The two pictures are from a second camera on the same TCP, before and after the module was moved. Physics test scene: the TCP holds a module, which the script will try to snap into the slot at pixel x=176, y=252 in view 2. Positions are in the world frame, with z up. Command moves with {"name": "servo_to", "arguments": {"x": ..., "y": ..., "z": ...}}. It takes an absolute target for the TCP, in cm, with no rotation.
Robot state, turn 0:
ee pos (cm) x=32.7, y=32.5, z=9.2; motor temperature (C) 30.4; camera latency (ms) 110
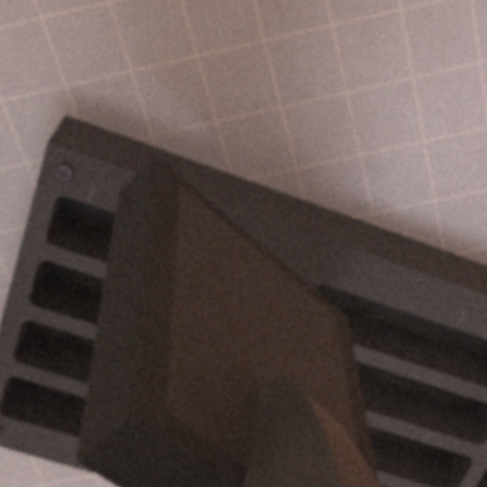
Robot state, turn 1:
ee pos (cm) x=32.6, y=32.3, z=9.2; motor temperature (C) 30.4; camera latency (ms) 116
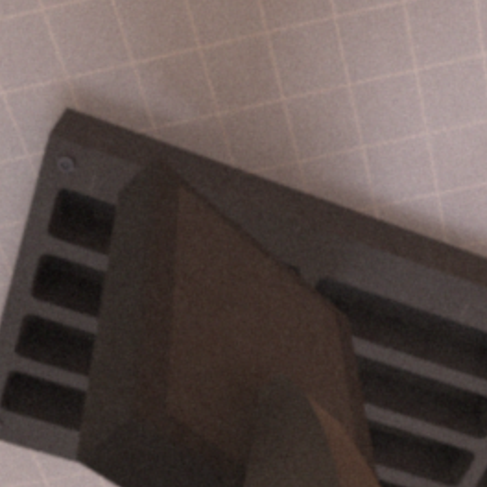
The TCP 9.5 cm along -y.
{"name": "servo_to", "arguments": {"x": 32.6, "y": 22.8, "z": 9.2}}
